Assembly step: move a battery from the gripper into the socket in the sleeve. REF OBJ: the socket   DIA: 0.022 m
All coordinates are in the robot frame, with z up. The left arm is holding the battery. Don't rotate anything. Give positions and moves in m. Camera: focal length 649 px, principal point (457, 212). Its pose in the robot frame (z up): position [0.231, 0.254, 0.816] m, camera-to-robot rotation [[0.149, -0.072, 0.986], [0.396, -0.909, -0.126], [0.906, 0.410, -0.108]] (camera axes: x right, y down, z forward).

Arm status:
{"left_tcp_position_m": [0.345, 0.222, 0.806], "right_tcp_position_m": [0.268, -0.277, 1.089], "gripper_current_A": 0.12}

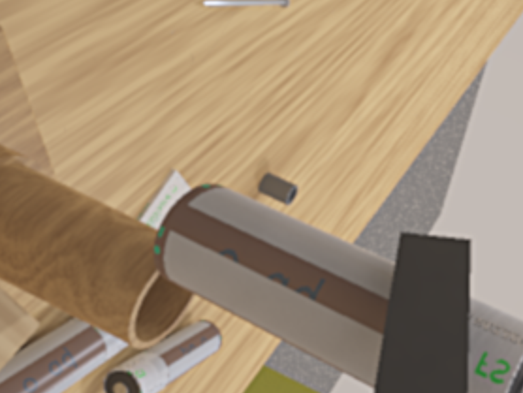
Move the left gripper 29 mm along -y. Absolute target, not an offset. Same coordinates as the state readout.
[0.345, 0.193, 0.806]
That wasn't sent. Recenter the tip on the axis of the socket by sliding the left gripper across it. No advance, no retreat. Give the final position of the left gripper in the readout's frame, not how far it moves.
[0.362, 0.200, 0.806]
